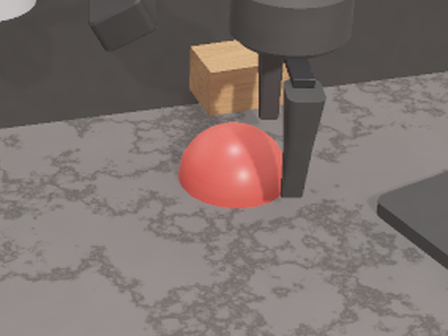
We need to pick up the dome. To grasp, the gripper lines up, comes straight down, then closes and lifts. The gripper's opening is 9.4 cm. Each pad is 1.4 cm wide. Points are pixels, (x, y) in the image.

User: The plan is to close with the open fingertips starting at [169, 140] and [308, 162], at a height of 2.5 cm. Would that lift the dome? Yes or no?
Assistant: No
